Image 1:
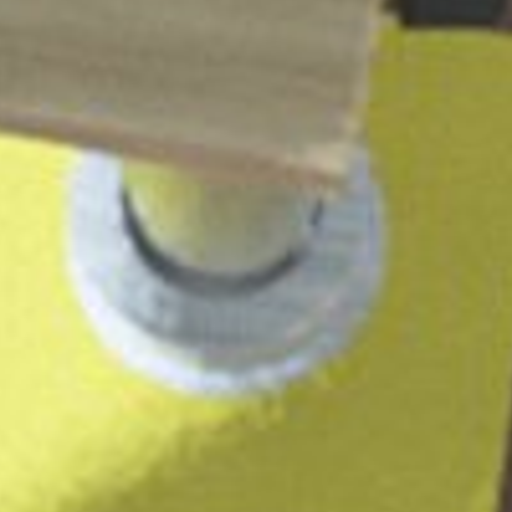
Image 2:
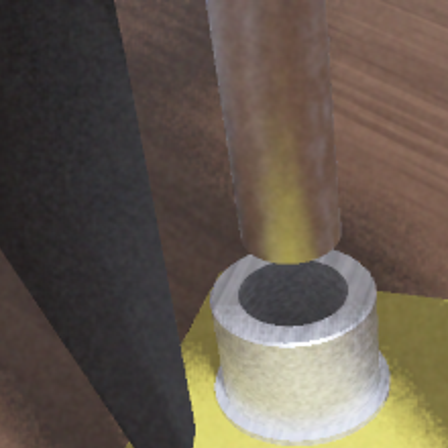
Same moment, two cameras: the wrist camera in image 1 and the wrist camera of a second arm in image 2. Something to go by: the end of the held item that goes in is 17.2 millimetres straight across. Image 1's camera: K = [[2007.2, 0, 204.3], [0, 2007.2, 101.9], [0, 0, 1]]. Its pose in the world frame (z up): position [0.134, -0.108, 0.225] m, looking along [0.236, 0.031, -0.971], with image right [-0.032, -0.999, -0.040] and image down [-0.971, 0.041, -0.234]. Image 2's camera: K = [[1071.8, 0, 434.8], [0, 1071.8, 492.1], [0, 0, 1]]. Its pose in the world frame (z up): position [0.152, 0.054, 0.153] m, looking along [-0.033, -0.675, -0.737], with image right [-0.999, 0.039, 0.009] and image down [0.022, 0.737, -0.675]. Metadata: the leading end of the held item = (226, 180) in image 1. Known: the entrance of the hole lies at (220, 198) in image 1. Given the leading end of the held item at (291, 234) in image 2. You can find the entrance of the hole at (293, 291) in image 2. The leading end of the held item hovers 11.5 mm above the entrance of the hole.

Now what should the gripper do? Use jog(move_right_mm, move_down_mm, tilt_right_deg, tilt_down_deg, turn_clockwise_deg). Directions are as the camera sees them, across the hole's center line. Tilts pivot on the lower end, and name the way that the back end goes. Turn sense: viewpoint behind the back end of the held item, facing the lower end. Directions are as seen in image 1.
jog(-0.9, -0.6, 0, 0, 0)
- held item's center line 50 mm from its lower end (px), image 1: (199, 32)
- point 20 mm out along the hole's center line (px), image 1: (213, 154)
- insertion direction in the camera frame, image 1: [0.04, 0.23, 0.97]
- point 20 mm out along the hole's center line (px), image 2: (282, 193)
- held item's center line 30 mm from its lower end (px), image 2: (273, 65)
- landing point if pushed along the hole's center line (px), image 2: (297, 288)
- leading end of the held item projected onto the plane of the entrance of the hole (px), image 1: (229, 204)
